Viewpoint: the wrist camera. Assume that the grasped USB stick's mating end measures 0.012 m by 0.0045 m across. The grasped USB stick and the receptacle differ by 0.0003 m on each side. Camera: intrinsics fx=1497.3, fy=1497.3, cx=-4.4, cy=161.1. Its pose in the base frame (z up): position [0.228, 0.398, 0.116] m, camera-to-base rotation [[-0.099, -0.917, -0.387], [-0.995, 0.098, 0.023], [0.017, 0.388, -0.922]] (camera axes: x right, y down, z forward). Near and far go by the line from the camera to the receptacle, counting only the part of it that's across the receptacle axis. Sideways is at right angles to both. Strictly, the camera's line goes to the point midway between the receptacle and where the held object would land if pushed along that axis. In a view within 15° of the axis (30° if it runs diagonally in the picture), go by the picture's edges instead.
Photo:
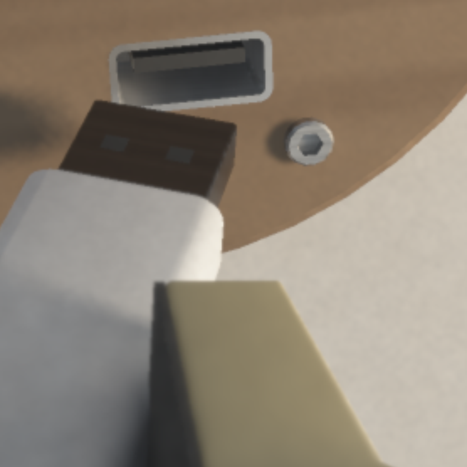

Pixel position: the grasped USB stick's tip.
(164, 131)
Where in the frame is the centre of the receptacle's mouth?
(191, 73)
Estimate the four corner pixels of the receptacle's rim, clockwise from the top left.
(115, 52), (263, 37), (265, 94), (119, 108)
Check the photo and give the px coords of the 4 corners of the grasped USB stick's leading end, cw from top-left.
(94, 97), (238, 121), (234, 166), (94, 141)
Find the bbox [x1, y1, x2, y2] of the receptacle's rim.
[115, 37, 265, 108]
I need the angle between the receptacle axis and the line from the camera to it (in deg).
21 degrees
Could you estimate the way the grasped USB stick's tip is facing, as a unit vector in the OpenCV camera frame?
[0.34, -0.57, 0.75]
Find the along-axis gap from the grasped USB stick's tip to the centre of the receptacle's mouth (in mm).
6.9 mm
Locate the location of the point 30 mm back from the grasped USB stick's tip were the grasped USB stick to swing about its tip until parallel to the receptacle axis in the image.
(220, 305)
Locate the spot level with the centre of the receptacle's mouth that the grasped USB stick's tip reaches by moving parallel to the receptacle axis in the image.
(154, 102)
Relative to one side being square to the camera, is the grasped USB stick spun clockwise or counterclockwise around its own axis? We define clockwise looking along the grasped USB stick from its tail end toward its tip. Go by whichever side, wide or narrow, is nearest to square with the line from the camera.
Counterclockwise
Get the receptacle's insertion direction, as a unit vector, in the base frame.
[0.00, 0.00, -1.00]
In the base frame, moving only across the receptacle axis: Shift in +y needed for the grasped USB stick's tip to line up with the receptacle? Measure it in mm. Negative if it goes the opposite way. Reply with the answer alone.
-3.3
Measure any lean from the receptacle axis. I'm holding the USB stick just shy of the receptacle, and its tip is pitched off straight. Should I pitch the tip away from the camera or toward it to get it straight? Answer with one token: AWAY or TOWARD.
AWAY
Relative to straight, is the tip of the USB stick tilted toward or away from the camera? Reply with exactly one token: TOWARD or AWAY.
TOWARD
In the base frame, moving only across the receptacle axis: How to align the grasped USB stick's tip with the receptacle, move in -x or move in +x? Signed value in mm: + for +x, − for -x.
2.3
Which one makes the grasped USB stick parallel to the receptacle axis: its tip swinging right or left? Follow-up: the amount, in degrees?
Left, 25 degrees
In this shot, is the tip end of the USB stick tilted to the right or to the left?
It's tilted to the right.
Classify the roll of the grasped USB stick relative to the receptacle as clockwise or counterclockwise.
Clockwise
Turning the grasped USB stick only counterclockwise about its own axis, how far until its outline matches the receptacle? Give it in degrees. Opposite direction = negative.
6
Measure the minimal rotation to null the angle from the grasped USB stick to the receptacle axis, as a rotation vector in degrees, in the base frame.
[22, 12, 0]
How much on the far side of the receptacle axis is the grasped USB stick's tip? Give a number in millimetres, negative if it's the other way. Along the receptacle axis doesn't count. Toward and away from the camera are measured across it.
1.4
